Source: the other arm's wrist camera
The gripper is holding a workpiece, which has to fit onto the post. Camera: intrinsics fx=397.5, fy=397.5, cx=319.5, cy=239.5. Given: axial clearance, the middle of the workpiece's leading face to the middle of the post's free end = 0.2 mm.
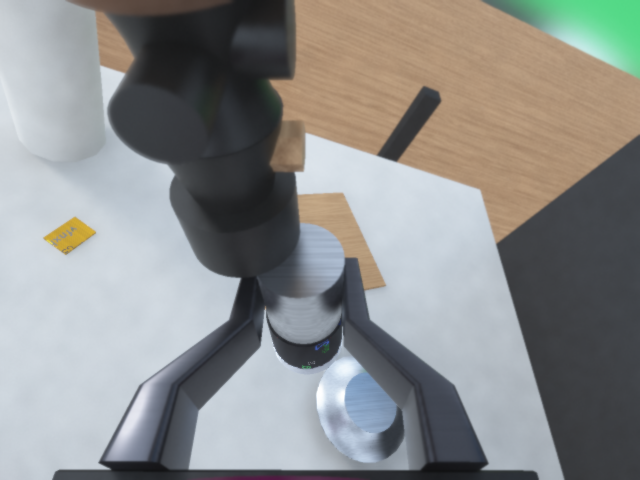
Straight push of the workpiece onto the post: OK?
No. Move the workpiece 12.4 mm right and 11.6 mm to the near side. Then slide it straight on.
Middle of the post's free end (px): (299, 258)
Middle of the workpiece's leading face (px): (246, 231)
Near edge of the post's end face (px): (308, 297)
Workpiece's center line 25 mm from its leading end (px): (227, 162)
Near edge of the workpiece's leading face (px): (253, 277)
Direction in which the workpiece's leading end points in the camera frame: [0.01, 0.59, 0.81]
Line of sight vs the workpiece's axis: 39°
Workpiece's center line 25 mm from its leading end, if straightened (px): (227, 162)
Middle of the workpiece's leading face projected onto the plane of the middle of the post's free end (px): (246, 232)
